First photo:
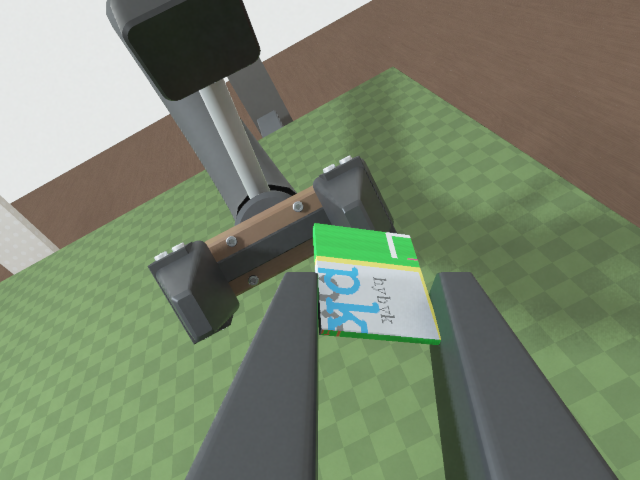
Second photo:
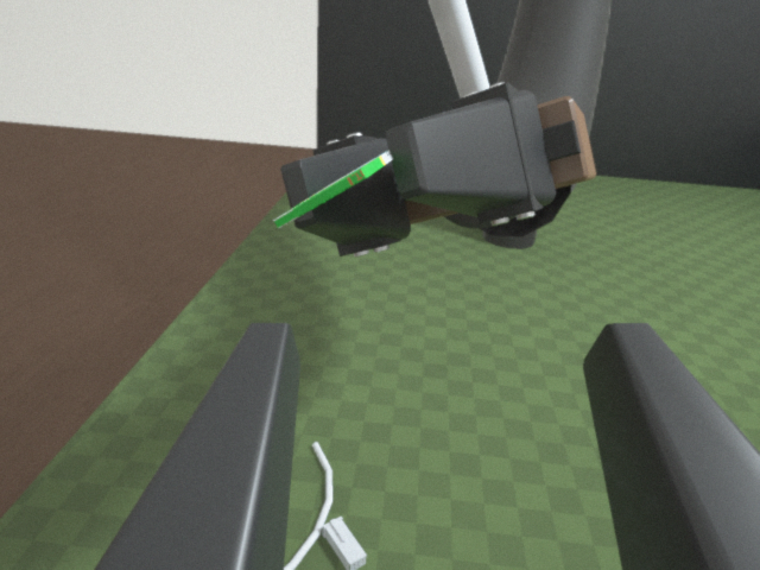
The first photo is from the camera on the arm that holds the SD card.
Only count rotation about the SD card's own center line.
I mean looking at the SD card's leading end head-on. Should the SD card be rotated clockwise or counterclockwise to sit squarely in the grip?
clockwise
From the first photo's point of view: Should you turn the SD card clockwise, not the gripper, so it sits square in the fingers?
no
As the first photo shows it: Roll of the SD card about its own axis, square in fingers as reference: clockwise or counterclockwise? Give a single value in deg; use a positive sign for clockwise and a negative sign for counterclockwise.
12
